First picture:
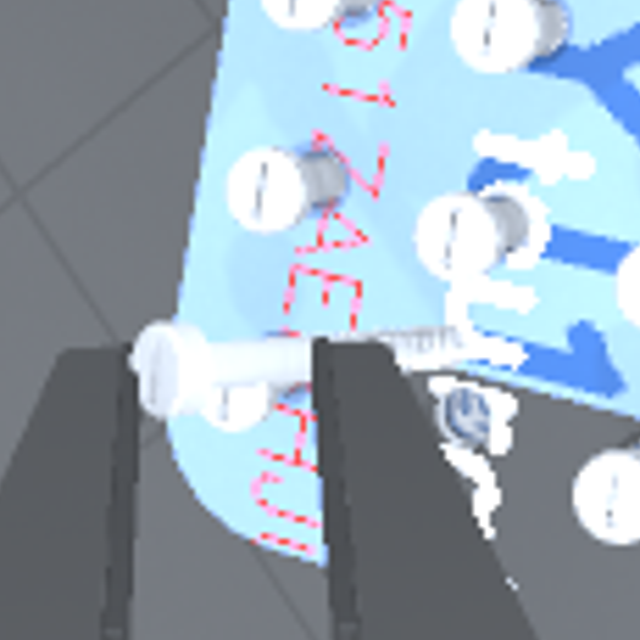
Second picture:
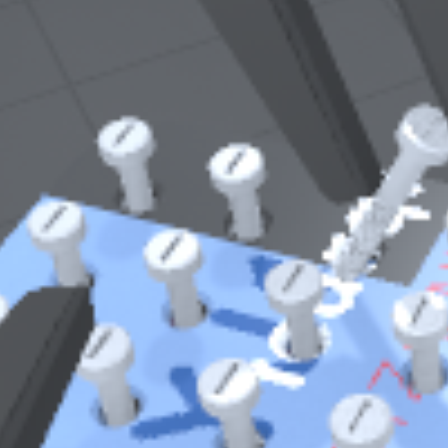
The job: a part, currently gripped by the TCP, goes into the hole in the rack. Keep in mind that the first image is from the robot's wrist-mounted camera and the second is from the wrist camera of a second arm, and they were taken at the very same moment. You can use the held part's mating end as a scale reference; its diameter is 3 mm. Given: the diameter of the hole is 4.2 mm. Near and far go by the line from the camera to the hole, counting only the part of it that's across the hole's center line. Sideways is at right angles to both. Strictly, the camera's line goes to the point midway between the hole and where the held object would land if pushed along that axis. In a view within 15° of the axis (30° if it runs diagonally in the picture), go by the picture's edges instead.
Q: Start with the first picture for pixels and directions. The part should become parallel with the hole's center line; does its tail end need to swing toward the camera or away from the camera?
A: toward
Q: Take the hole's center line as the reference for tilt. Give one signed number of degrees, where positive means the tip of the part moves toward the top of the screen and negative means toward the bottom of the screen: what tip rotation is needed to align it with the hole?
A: 15
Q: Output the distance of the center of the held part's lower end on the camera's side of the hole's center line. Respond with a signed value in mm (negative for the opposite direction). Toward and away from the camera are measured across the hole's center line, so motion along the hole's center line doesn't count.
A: 3
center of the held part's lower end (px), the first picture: (452, 345)
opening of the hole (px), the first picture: (460, 418)
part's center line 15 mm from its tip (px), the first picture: (281, 360)
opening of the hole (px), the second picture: (361, 250)
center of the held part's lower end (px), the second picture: (345, 271)
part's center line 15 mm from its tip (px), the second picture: (396, 188)
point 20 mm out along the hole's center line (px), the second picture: (340, 109)
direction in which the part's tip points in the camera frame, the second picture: [-0.43, 0.60, 0.68]
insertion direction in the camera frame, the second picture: [0.02, 0.75, 0.66]
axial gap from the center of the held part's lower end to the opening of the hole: 2 mm
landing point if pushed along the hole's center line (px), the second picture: (347, 286)
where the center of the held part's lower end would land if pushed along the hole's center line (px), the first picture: (462, 341)
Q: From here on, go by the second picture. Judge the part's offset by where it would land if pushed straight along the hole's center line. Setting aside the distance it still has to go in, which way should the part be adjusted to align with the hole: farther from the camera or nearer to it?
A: Farther
